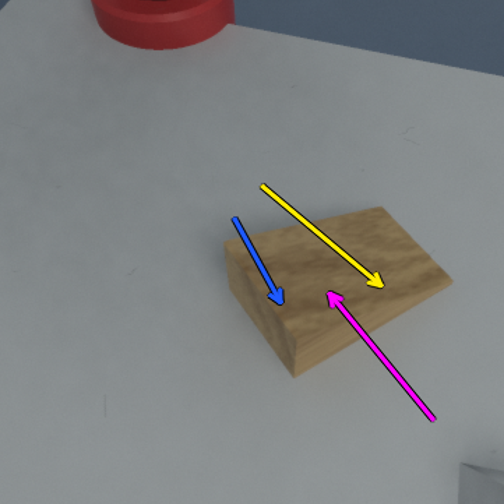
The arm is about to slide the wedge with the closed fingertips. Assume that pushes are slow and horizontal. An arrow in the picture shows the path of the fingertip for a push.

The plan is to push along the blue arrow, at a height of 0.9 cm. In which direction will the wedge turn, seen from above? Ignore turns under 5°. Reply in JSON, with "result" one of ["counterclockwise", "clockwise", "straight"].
{"result": "counterclockwise"}
